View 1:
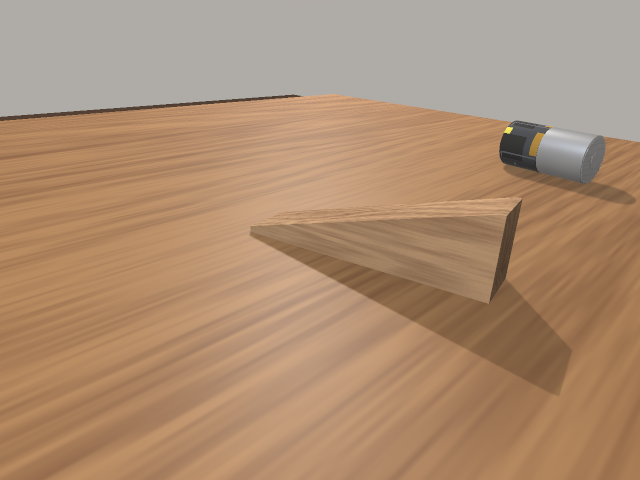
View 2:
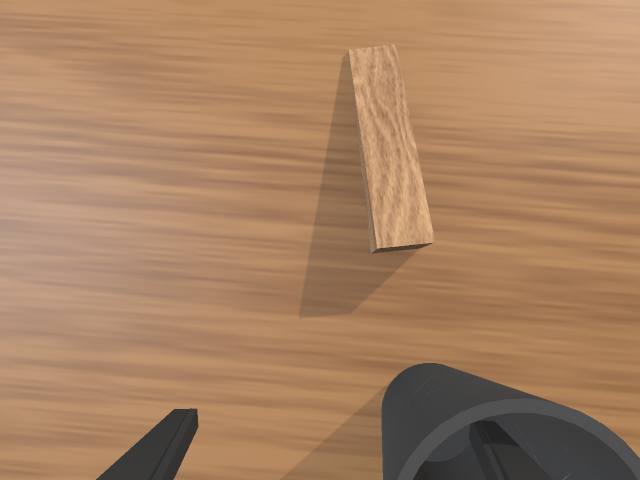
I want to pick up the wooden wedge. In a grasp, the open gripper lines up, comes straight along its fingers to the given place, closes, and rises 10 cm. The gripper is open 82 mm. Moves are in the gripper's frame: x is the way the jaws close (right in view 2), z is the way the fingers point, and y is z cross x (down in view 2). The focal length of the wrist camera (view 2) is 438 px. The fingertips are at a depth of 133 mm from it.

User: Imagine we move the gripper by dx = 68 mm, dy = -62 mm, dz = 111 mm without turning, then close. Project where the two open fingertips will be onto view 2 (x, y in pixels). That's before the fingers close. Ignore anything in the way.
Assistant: [391, 178] and [555, 181]

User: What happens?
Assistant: A finger hits the wooden wedge on the way in.

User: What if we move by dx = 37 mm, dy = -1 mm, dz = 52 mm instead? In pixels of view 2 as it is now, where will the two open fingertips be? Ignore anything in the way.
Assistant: [325, 338] and [525, 344]

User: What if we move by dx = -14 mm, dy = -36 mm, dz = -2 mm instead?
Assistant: [139, 310] and [433, 319]

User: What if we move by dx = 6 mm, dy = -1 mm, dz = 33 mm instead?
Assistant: [240, 360] and [460, 367]

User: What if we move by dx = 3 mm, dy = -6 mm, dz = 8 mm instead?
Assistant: [214, 386] and [473, 395]
